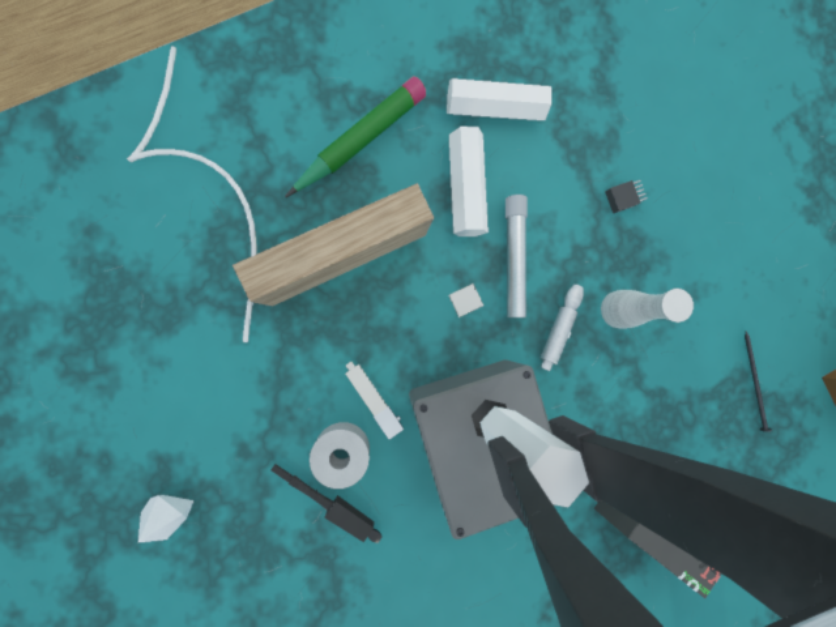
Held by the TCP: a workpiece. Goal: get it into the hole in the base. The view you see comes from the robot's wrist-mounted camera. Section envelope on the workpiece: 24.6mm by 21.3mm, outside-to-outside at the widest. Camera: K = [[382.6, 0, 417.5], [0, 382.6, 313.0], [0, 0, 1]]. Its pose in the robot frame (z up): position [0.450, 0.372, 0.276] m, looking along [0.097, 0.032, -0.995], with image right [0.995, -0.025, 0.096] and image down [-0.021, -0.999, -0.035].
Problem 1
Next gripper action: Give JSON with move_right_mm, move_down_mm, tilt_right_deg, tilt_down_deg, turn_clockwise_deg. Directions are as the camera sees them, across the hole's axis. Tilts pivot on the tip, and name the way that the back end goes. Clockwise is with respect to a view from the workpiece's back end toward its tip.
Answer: {"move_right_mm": 0.0, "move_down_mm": 0.3, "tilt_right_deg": 0, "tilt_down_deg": 0, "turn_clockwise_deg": 0}
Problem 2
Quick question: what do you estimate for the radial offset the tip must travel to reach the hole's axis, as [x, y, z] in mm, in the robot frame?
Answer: [0.0, -0.3, 0.0]
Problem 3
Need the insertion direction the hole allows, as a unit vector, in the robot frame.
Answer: [0.00, 0.00, -1.00]
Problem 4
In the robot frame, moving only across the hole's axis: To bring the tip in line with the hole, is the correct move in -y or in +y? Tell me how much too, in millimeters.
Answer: 0 mm
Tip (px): (500, 427)
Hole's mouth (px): (491, 419)
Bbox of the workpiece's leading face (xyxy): [480, 407, 520, 447]
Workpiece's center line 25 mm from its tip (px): (516, 440)
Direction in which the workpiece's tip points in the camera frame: [-0.10, 0.03, 0.99]
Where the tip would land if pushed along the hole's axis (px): (491, 419)
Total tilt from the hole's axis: 0 deg
